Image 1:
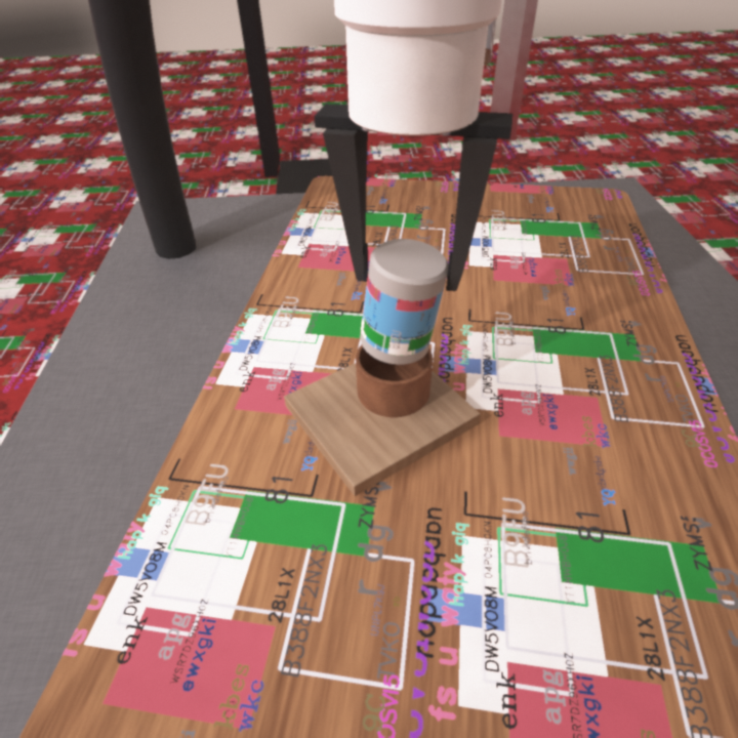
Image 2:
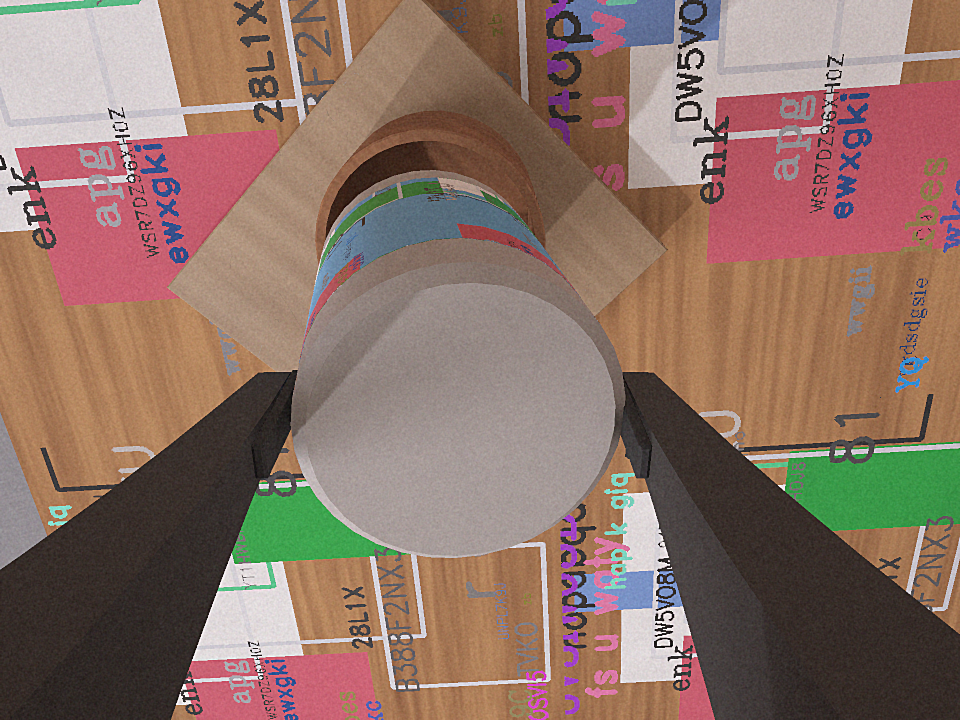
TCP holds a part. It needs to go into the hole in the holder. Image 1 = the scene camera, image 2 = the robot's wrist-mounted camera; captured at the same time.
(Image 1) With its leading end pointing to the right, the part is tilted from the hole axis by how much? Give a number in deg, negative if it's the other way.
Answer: -7
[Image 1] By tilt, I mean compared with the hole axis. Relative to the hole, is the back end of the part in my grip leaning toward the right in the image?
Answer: Yes
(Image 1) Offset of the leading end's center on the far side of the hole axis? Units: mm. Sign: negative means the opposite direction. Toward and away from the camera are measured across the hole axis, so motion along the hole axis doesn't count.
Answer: -2.0
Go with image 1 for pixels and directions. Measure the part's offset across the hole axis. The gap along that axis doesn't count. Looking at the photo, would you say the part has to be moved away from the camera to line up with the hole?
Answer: Yes
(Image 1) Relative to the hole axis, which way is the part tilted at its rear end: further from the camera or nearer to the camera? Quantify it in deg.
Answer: nearer, 1°
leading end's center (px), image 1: (394, 342)
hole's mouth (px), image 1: (394, 356)
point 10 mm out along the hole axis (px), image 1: (394, 345)
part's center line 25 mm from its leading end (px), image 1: (400, 312)
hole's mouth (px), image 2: (430, 248)
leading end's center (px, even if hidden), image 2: (429, 277)
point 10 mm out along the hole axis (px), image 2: (427, 262)
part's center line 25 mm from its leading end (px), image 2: (439, 321)
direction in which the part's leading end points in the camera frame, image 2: [-0.13, -0.41, 0.90]
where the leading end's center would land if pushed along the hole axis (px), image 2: (432, 256)
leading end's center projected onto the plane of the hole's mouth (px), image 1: (394, 358)
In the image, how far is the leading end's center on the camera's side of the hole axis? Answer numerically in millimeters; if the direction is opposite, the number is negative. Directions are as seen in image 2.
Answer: -1.8
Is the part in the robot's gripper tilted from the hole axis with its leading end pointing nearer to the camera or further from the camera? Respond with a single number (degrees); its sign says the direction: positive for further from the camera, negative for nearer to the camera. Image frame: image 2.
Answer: 2
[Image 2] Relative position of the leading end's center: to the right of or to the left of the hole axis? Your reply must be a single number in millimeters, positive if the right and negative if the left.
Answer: 0.8
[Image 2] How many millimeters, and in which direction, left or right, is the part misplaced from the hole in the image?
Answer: 0.8 mm, right
